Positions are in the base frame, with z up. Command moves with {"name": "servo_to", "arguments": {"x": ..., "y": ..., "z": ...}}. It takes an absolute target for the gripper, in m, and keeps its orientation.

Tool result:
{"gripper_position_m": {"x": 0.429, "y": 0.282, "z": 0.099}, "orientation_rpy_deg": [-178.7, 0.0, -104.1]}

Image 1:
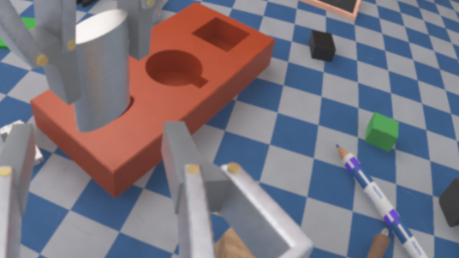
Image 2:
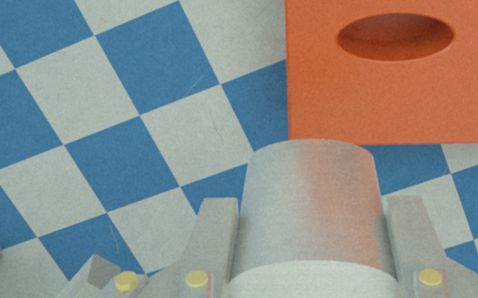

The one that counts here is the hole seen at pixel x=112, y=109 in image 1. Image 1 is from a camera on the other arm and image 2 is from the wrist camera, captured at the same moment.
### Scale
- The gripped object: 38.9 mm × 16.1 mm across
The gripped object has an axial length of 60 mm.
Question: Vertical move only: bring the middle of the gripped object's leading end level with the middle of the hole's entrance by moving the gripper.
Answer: {"name": "servo_to", "arguments": {"x": 0.429, "y": 0.282, "z": 0.062}}
